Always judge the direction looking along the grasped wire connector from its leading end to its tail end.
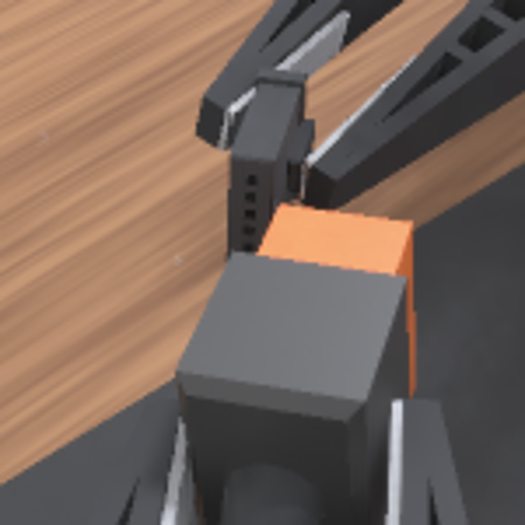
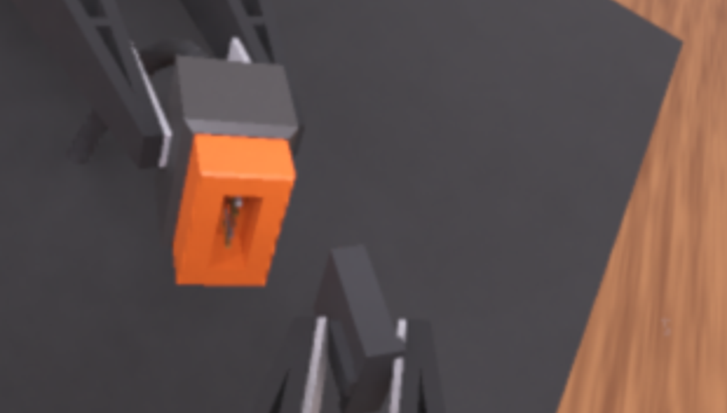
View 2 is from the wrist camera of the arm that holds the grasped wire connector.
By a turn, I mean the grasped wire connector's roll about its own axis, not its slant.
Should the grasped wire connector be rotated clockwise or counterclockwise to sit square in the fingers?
Clockwise
